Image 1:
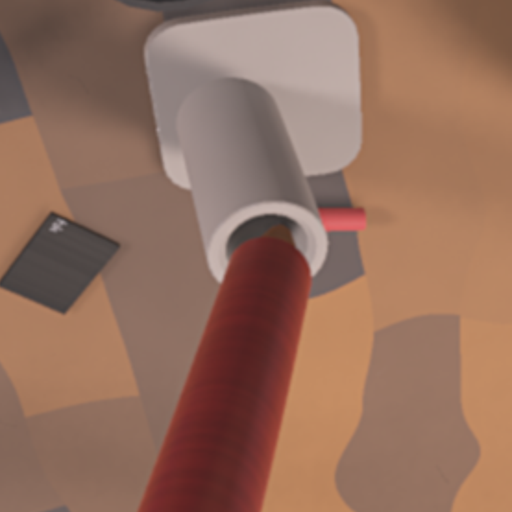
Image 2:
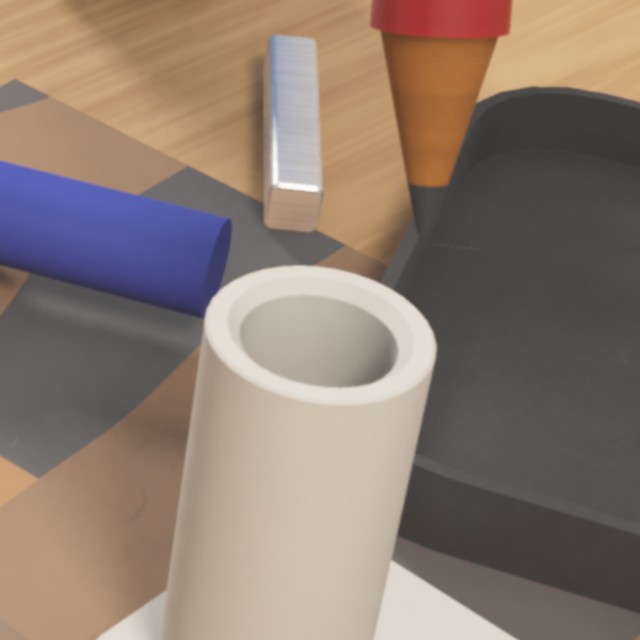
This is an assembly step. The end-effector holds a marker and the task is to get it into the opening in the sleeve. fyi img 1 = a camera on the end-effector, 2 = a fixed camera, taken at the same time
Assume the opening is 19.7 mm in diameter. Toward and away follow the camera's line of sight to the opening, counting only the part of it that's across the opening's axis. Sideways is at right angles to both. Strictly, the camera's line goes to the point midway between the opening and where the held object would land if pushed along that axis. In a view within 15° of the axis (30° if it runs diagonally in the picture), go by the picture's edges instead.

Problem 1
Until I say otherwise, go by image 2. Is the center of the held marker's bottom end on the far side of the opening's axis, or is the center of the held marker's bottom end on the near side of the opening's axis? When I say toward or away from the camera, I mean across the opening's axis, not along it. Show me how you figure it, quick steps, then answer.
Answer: Image 2: leading end at (423, 232), opening at (320, 330)
Image 1: leading end at (283, 223), opening at (268, 251)
Let g be the gap along the axis, d the offset away from image 2's camera, and s the offset to the right in image 2
s ≈ 10.1 mm
In image 2 it looks 14.1 mm out along the axis: 0.82 g + 0.58 d - 0.01 s = 14.1
In image 1 it looks -5.0 mm out along the axis: 0.64 g - 0.71 d - 0.29 s = -5.0
Solving: g = 9.3 mm, d = 11.3 mm
Answer: far side
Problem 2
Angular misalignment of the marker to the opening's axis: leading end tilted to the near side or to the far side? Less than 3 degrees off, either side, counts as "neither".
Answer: near side
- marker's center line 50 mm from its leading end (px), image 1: (251, 338)
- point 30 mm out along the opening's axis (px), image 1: (292, 339)
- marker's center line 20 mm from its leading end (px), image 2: (436, 71)
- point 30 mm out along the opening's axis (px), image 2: (358, 120)
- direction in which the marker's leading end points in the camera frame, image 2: [-0.03, 0.96, 0.27]
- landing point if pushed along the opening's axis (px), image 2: (410, 294)
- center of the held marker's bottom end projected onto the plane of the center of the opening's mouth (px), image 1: (275, 198)
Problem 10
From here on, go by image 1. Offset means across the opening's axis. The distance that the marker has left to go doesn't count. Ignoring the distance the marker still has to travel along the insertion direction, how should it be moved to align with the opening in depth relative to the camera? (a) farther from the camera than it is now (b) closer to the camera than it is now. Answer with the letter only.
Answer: a
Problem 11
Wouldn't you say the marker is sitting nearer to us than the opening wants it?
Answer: Yes
